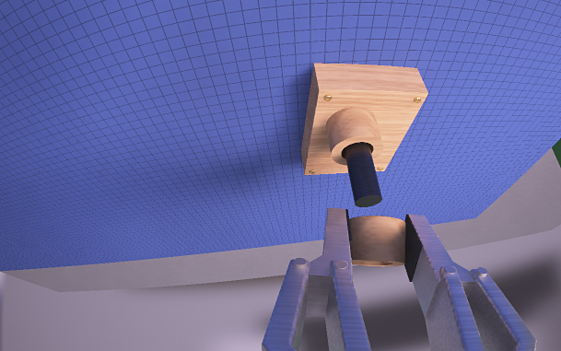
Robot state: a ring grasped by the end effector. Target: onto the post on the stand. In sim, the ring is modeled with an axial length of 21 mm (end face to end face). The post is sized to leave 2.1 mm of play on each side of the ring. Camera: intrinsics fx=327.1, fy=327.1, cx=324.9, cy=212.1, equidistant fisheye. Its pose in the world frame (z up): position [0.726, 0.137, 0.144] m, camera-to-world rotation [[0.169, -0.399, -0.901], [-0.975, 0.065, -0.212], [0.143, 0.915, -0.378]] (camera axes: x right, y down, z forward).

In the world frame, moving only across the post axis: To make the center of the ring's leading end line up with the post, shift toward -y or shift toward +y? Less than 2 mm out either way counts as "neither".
neither
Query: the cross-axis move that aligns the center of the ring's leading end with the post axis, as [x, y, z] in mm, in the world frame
[-0.7, 1.4, 0.0]
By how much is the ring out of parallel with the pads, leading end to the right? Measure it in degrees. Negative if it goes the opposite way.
0
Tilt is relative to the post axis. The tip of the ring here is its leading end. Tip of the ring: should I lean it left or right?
Left.
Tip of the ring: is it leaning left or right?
Right.
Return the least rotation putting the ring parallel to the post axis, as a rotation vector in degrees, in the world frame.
[10, 10, 0]
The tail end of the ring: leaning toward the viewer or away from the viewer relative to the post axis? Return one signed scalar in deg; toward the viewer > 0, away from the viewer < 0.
-5
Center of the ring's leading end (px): (376, 222)
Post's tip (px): (368, 201)
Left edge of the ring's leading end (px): (346, 222)
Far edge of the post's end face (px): (369, 206)
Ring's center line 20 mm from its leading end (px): (374, 260)
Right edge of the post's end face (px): (382, 198)
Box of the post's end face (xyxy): [354, 195, 382, 207]
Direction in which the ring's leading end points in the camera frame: [0.07, -0.97, 0.25]
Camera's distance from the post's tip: 17.6 cm
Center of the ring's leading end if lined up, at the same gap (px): (373, 223)
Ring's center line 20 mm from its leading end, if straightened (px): (383, 259)
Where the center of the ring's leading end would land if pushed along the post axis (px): (371, 200)
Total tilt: 14 degrees
